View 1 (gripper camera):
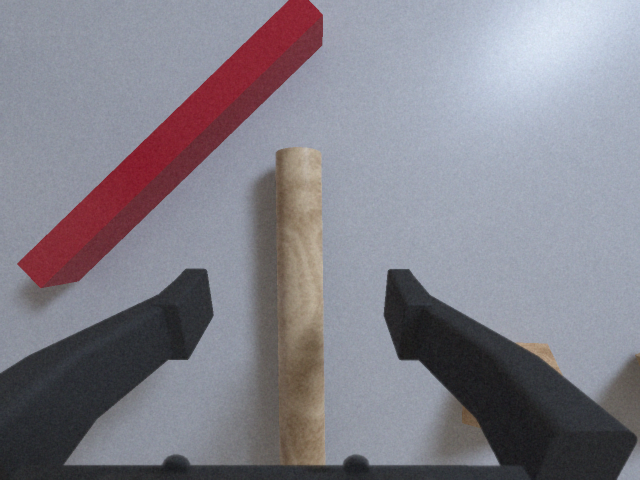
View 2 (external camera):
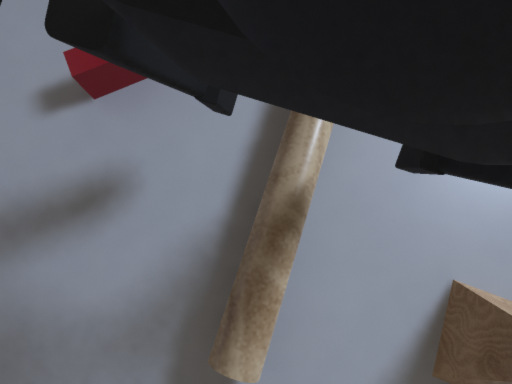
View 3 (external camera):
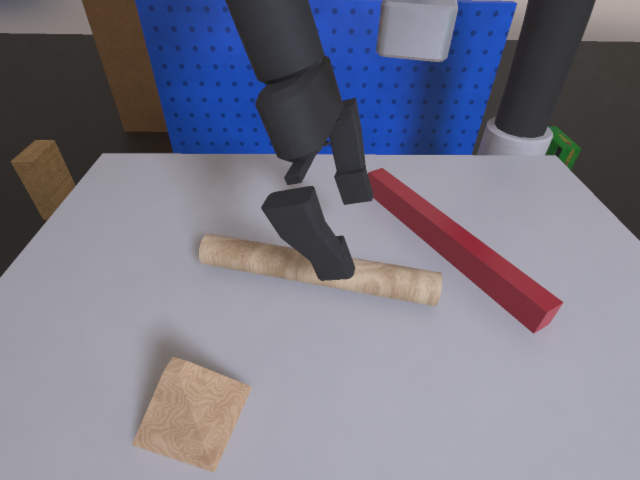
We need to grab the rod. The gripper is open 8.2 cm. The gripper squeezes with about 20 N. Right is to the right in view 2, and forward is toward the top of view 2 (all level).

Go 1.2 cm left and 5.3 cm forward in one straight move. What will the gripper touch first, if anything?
Nothing
